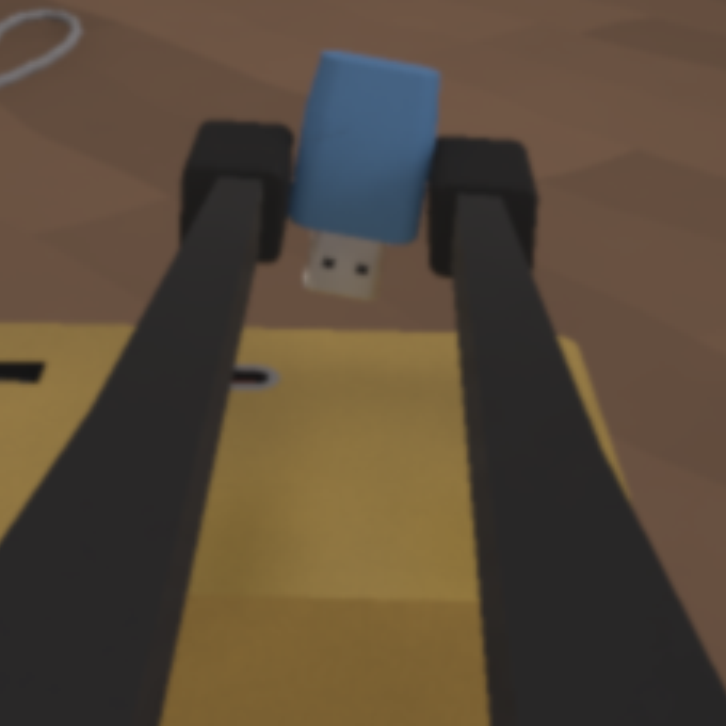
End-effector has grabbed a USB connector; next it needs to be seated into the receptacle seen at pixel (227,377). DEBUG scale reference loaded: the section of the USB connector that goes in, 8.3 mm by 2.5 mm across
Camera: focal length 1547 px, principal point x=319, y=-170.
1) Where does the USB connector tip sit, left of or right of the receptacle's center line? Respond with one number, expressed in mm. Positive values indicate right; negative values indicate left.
+12
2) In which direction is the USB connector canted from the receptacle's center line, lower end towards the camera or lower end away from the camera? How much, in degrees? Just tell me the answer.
6° towards
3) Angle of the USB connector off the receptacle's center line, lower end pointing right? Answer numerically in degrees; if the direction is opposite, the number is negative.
-9
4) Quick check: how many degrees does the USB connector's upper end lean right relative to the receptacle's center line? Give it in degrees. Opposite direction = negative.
+9
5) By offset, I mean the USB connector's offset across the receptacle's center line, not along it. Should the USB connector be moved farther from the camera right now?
No
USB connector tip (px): x=340, y=292
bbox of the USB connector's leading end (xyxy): [302, 283, 377, 302]
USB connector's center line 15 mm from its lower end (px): x=364, y=157
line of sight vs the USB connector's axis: 72°
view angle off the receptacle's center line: 63°
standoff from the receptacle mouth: 8 mm
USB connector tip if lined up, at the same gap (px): x=228, y=301
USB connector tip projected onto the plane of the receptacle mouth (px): x=338, y=366
